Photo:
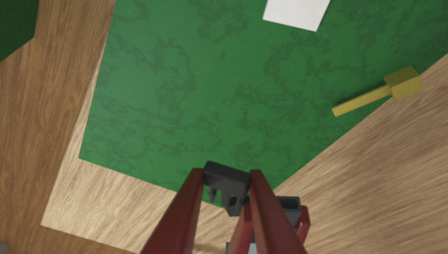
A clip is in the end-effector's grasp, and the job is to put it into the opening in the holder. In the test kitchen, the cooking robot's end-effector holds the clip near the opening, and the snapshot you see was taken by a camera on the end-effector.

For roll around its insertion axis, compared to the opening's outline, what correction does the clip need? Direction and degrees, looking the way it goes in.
Counterclockwise 18.7°
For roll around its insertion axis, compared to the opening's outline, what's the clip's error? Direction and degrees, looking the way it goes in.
Clockwise 18.7°
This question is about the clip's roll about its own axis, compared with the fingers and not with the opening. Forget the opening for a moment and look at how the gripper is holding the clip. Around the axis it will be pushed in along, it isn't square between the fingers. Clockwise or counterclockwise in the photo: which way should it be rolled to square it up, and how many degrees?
counterclockwise, 18.7 degrees
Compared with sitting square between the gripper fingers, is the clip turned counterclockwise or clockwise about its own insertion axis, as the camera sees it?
Clockwise
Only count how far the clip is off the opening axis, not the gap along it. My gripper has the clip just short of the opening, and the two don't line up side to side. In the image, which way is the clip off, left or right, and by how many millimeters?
Left, 32 mm
